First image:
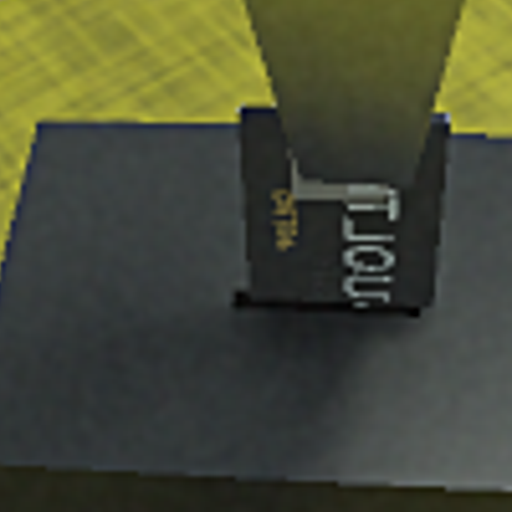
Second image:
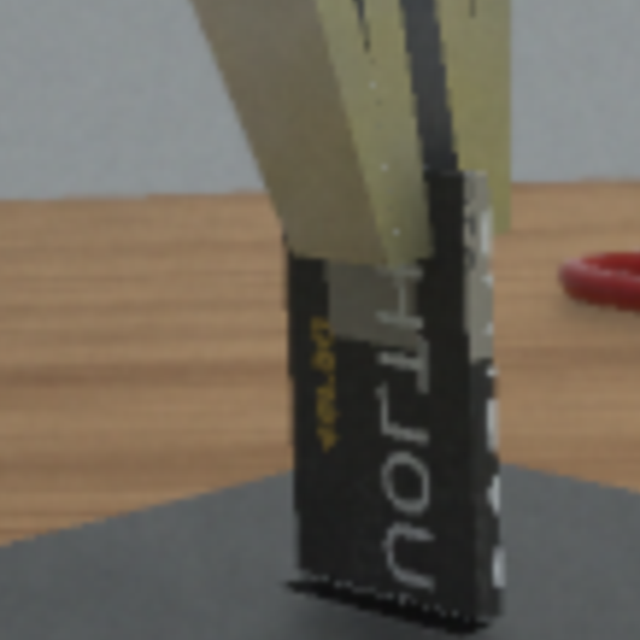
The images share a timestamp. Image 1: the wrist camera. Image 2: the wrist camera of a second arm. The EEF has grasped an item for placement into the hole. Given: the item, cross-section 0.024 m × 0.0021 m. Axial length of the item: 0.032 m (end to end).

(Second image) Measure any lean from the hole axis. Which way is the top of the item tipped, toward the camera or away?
away
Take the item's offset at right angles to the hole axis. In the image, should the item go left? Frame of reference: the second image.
Yes
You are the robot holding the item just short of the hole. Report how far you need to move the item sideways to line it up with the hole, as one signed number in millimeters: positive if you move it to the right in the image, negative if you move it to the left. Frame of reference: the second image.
-1.1 mm
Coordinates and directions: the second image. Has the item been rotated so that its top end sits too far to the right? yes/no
yes
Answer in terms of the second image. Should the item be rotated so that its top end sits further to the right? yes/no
no
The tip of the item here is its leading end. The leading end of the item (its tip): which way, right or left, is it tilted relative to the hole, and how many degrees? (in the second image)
Left, 5.1°
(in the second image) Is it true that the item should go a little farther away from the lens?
Yes
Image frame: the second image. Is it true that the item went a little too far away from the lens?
No
